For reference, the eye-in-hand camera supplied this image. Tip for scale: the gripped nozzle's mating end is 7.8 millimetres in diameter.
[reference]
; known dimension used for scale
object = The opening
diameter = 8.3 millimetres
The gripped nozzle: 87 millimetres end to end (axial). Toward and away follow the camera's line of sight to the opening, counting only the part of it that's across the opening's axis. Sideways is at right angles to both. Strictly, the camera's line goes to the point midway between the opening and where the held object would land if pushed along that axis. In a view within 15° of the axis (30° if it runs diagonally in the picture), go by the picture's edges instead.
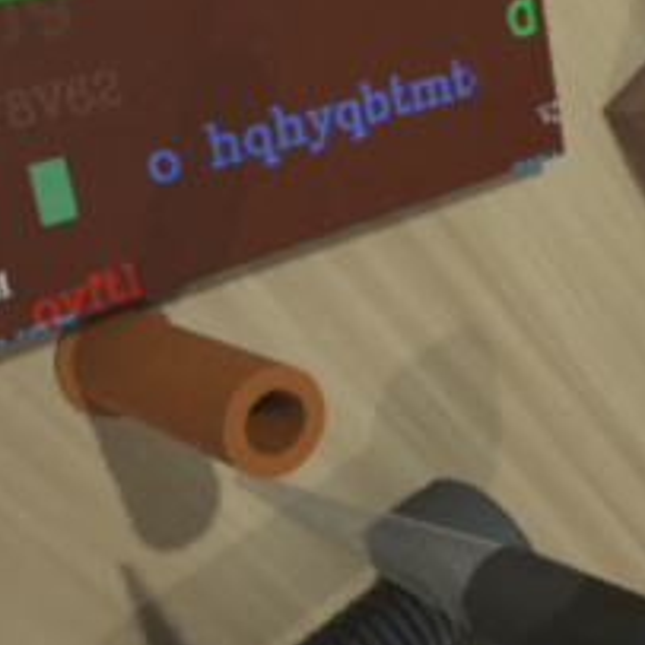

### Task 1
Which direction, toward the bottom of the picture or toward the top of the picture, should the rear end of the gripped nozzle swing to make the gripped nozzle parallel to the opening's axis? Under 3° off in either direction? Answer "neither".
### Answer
neither

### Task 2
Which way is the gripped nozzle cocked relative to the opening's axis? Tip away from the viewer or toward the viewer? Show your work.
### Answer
Tip at (239,478)
50 mm back along its center line: (549,613)
If it were straight, that would be at (530,622)
The difference has a component of 13.9 px away from the viewer
At about 8.07 px/mm, that's 13.9 / 8.07 = 1.7 mm
Its rear end leans asin(1.7 / 50) = 2° that way, so its tip points toward the viewer
Final answer: Toward

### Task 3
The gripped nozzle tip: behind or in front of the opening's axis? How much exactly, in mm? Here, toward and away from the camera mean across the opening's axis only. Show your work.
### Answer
Tip at (239,478), opening at (275,422)
Gap along the axis ≈ 8.5 mm
Pushed straight in, it lands at (203,460)
Its miss has a component of 47.0 px toward the viewer
Scale that way ≈ 7.2 px/mm
Offset = 47.0 / 7.2 = 6.5 mm
Final answer: 6.5 mm in front
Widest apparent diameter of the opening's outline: 71 px
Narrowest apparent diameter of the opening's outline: 57 px
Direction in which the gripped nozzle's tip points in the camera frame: [-0.72, -0.08, 0.69]
